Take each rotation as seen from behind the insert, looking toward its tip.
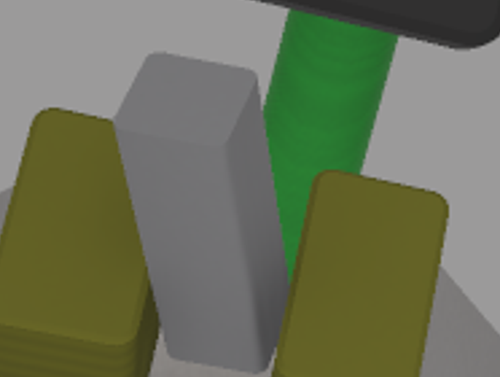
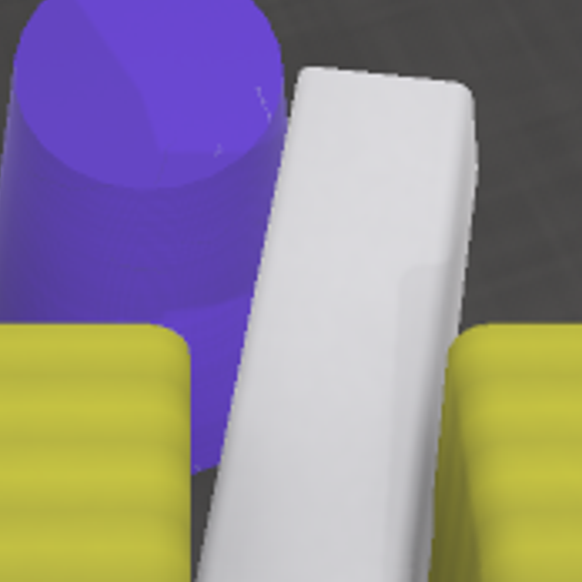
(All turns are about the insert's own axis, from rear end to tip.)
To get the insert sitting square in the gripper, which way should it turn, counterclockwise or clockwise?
Clockwise
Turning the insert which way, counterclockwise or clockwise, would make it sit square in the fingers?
Clockwise
